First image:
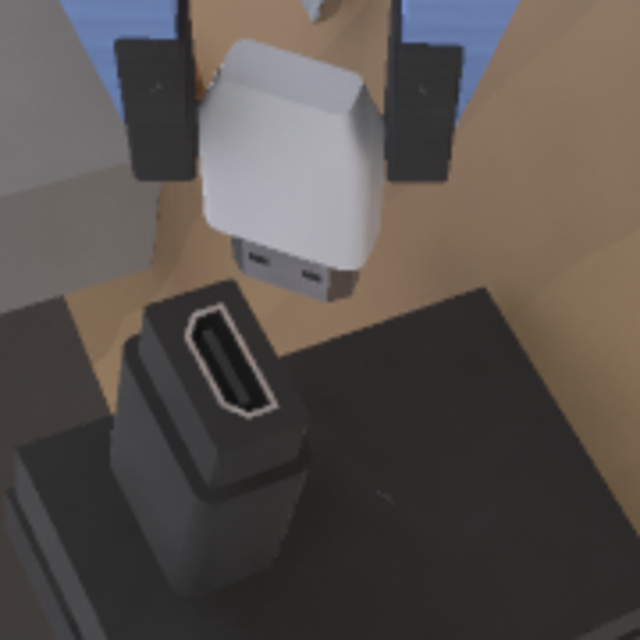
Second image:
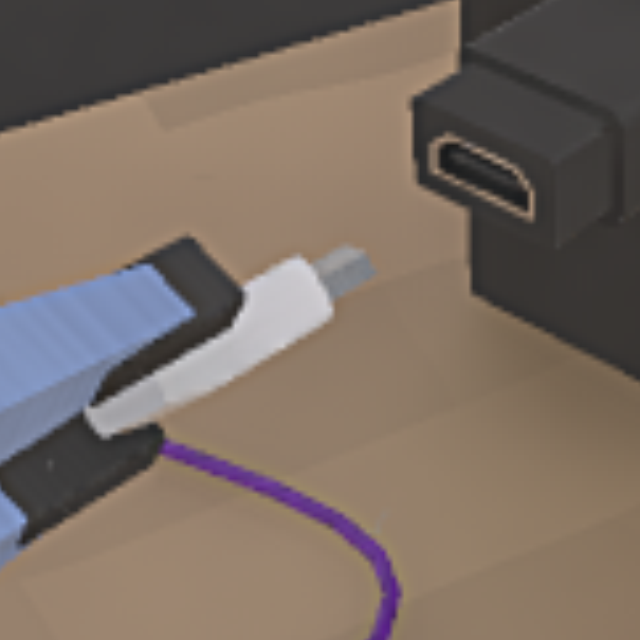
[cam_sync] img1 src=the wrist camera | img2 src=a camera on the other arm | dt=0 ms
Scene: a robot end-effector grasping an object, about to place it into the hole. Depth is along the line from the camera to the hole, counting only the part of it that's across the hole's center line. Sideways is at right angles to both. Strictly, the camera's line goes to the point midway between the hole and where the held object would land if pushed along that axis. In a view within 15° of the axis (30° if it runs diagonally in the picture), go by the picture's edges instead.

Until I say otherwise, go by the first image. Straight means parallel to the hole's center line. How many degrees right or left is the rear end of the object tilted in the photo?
9° left.

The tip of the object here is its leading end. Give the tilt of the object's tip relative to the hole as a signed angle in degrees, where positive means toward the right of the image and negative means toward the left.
+9°

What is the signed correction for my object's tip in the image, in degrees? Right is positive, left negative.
-9°

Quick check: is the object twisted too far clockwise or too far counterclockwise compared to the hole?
counterclockwise

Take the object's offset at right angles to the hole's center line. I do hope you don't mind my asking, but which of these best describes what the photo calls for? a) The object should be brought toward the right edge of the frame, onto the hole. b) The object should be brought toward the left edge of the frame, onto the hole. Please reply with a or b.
b

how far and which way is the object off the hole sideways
4.9 mm right

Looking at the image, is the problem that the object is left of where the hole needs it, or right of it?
It's right of it.
